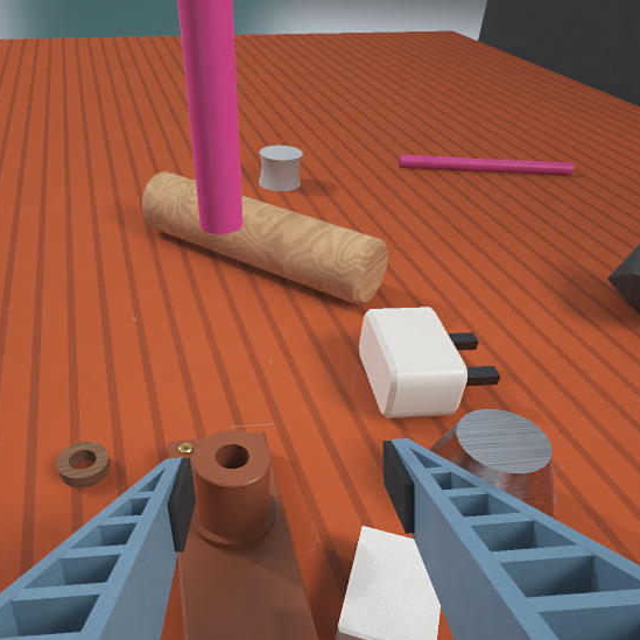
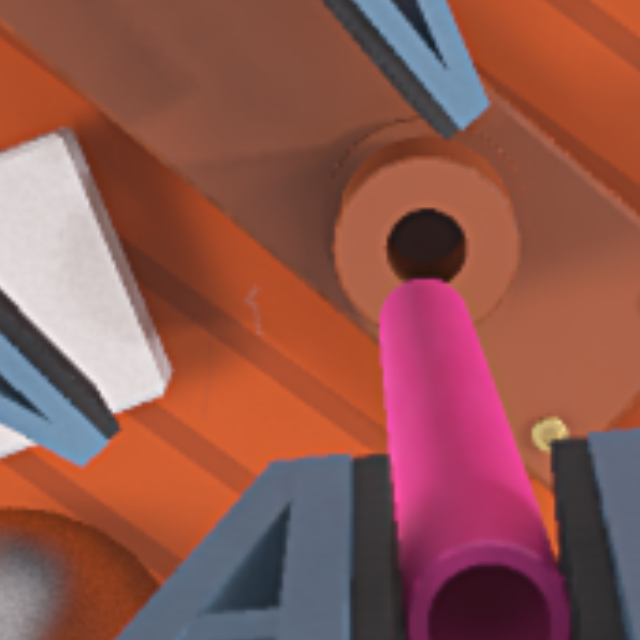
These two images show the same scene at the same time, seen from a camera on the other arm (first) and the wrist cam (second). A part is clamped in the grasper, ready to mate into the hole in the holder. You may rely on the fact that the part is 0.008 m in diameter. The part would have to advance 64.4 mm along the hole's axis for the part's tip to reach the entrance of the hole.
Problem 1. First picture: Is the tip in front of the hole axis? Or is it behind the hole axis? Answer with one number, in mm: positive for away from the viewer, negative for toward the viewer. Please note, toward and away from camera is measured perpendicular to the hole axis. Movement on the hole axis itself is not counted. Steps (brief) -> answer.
Tip at (221, 224), hole at (232, 456)
Gap along the axis ≈ 64.4 mm
Pushed straight in, it lands at (227, 462)
Its miss has a component of 6.2 px toward the viewer
Scale that way ≈ 2.78 px/mm
Offset = 6.2 / 2.78 = 2.2 mm
=> -2.2
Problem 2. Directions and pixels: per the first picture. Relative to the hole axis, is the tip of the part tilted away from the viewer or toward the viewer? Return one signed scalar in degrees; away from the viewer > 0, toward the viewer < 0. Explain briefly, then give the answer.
If it were straight, the part would be seen about 66° from end-on
It's seen about 65° from end-on
Its rear end leans 66 - 65 = 1° toward the viewer, so its tip points away from the viewer
=> 1
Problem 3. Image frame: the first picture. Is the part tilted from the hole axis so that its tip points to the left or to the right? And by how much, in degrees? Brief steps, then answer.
Tip at (221, 224)
30 mm back along its center line: (207, 35)
If it were straight, that would be at (217, 34)
The difference has a component of 9.7 px to the left
At about 6.62 px/mm, that's 9.7 / 6.62 = 1.5 mm
Its rear end leans asin(1.5 / 30) = 3° that way, so its tip points to the right
=> 3 deg right
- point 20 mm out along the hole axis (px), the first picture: (231, 398)
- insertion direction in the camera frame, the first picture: [-0.03, 0.74, 0.67]
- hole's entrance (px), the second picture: (426, 248)
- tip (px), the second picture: (424, 323)
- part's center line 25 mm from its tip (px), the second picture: (432, 361)
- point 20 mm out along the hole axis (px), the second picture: (427, 276)
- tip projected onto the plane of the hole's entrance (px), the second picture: (422, 225)
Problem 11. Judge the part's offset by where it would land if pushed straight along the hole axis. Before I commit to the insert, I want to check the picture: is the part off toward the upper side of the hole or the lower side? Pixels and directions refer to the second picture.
It's off toward the upper side in the picture.
